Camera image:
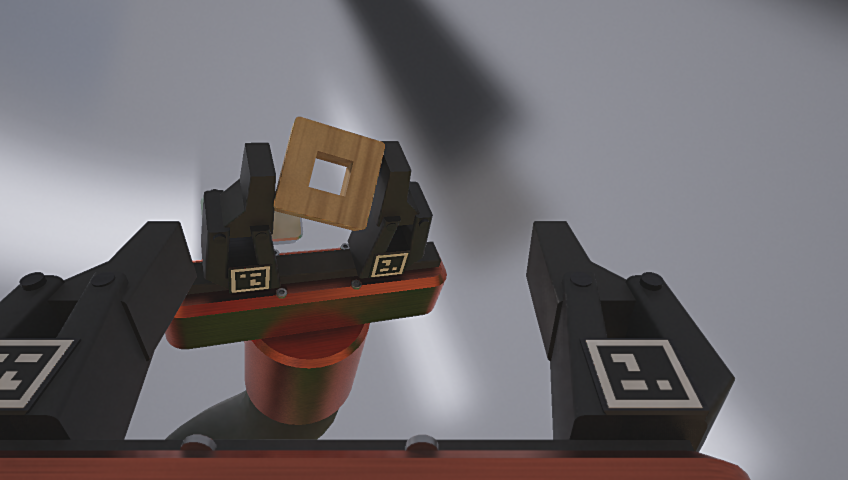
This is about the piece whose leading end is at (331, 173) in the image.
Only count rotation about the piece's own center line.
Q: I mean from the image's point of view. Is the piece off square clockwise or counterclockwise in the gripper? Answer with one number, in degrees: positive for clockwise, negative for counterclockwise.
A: +18

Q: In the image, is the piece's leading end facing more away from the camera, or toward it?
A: Toward

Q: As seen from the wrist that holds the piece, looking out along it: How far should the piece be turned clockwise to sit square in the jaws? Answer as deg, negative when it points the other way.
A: +18

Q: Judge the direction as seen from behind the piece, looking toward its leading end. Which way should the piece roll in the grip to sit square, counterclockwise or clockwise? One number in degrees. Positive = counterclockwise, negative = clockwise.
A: -18
